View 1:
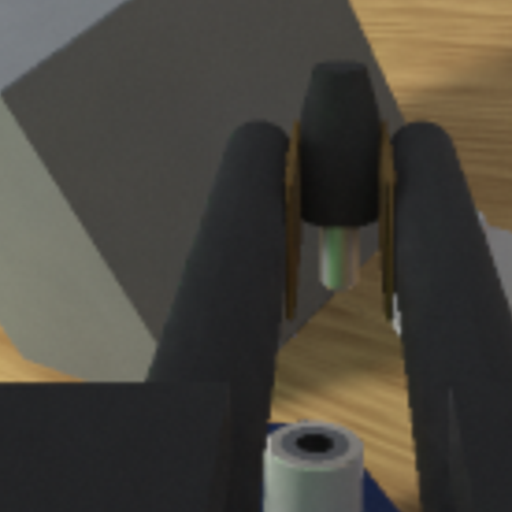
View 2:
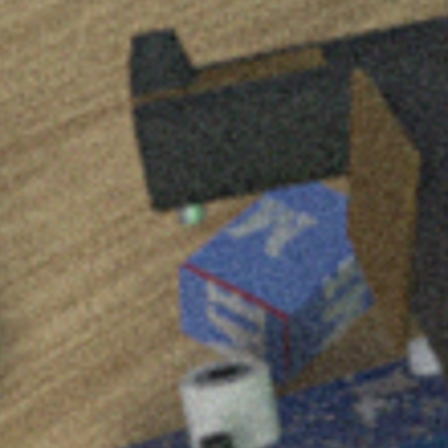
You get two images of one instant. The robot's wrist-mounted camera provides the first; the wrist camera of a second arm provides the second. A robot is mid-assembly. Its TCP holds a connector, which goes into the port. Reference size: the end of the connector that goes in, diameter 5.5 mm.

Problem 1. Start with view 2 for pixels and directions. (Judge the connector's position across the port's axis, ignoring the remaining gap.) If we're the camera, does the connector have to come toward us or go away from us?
toward us
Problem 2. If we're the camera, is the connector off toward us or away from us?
away from us
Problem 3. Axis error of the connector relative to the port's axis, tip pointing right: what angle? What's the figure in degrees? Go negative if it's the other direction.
0
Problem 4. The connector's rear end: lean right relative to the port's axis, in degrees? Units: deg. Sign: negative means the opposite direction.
0
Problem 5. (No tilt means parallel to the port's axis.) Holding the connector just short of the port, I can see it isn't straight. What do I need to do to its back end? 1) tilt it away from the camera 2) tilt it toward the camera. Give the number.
1
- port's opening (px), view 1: (315, 443)
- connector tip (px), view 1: (340, 286)
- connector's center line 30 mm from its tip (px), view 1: (340, 88)
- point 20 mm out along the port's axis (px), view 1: (319, 324)
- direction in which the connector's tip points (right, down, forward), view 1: [0.00, 0.96, 0.29]
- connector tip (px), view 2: (193, 222)
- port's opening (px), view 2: (223, 373)
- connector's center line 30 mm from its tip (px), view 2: (156, 51)
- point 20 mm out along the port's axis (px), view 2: (199, 262)
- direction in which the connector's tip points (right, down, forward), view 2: [0.22, 0.95, 0.21]
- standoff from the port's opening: 26.3 mm
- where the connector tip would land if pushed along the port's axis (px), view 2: (223, 368)
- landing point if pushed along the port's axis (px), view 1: (333, 444)
